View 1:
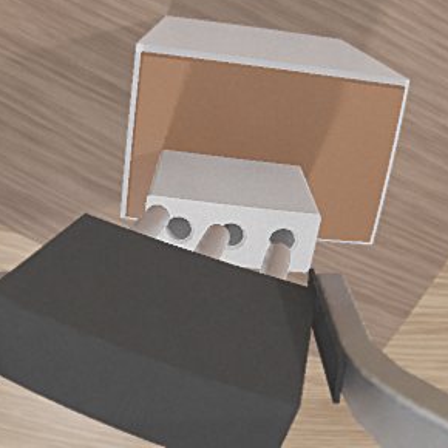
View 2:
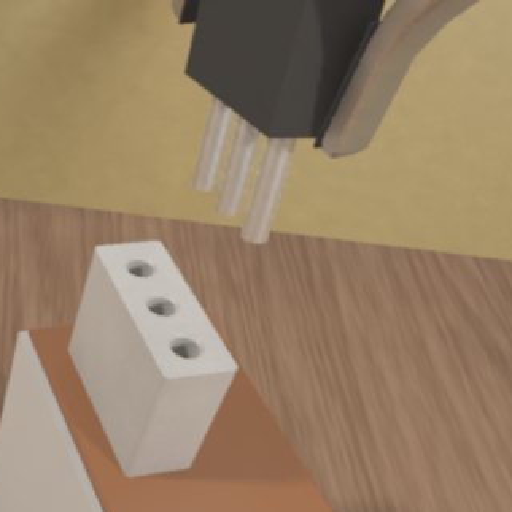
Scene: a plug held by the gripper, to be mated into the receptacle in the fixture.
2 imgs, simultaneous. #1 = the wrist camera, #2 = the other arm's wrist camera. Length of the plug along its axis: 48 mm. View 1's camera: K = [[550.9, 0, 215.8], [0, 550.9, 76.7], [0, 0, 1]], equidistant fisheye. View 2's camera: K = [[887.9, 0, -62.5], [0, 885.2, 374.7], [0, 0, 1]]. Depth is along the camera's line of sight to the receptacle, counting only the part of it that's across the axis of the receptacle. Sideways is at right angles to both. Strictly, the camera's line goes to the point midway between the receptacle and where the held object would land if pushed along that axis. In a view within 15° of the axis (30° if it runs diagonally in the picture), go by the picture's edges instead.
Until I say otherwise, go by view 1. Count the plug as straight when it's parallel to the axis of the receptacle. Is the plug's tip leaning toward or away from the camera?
It's leaning away from the camera.

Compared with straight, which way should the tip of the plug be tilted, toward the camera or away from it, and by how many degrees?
Toward the camera, 4.6°

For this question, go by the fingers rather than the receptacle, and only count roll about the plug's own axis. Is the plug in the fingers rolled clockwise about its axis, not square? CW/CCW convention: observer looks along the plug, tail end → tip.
yes

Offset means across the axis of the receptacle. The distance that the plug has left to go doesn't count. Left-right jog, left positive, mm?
-3 mm

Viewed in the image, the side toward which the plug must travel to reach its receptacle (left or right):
Right

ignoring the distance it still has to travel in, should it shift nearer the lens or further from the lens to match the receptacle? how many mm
further from the lens, 11 mm

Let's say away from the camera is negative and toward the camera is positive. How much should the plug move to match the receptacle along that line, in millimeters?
-11 mm

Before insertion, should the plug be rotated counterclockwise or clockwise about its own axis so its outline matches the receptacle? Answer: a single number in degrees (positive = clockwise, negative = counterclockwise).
-6.0

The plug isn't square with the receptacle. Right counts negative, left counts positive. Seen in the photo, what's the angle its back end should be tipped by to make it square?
-12.5°

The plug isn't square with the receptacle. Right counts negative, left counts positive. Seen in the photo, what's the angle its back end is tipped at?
12.5°
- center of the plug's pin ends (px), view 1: (217, 235)
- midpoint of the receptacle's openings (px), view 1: (230, 236)
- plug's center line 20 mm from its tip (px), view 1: (189, 284)
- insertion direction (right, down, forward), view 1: [0.00, -0.19, 0.98]
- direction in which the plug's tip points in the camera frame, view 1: [0.22, -0.12, 0.97]
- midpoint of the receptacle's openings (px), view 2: (162, 304)
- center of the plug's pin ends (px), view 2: (226, 210)
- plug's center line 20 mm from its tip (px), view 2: (254, 109)
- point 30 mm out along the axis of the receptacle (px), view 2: (206, 182)
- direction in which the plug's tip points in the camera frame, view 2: [-0.06, 0.83, 0.56]
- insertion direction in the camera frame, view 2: [-0.08, 0.67, 0.74]
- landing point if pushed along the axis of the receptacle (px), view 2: (197, 285)
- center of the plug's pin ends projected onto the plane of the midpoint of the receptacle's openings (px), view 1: (217, 194)

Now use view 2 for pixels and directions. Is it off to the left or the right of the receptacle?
right
